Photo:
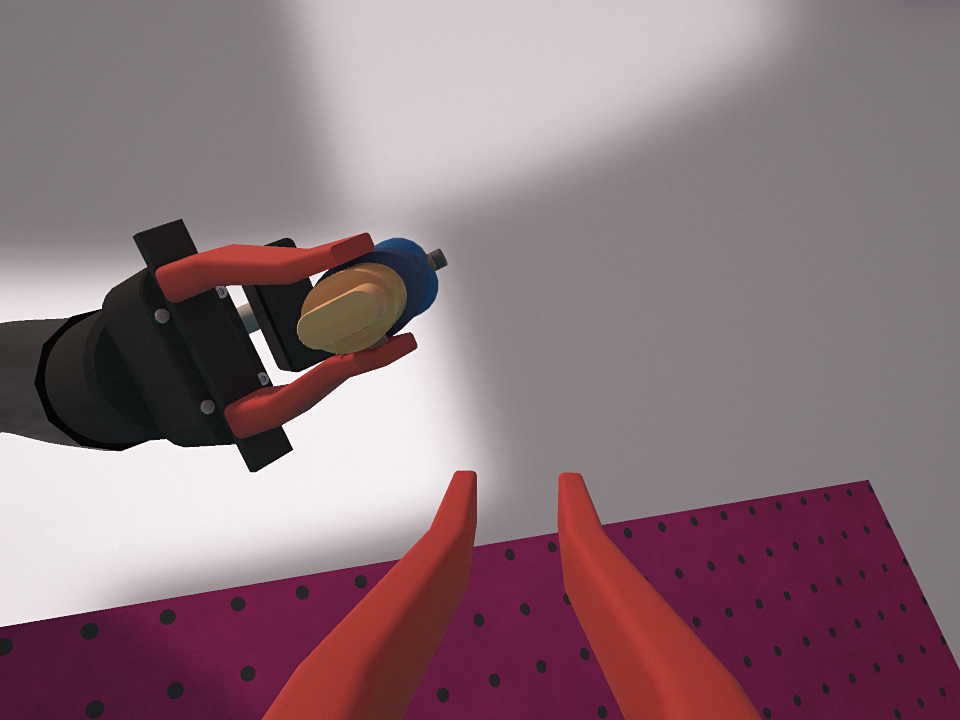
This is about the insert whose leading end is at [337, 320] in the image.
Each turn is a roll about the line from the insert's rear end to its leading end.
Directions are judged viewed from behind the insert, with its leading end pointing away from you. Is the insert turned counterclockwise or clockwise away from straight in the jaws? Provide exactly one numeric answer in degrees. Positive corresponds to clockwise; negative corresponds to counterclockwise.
4

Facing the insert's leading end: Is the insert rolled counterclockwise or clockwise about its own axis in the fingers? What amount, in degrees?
Counterclockwise, 4 degrees
